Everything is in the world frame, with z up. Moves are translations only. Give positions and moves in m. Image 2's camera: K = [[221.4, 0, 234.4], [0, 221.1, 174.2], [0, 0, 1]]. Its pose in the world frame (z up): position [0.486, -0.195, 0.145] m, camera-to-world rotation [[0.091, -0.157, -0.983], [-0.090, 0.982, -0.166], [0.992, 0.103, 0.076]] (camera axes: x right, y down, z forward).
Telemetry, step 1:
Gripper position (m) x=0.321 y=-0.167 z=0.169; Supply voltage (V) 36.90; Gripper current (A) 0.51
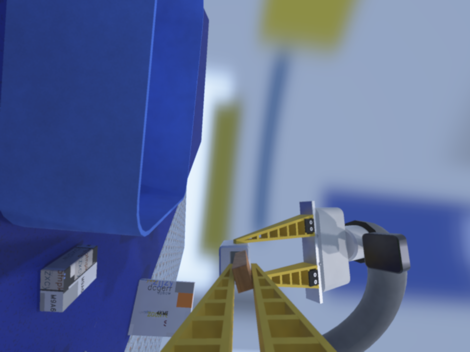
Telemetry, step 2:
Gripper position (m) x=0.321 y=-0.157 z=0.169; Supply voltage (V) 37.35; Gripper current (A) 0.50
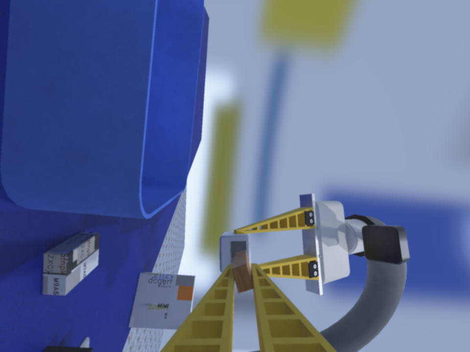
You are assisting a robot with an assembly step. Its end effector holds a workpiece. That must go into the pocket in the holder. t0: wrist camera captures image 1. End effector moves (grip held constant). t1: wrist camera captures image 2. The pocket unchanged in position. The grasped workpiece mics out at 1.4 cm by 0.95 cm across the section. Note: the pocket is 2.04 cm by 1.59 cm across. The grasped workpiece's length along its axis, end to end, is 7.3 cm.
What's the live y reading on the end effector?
-0.157 m

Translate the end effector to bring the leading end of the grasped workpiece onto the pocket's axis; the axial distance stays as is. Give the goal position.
x=0.320 y=-0.161 z=0.165

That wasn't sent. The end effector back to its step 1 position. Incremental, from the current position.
x=0.000 y=-0.010 z=0.000
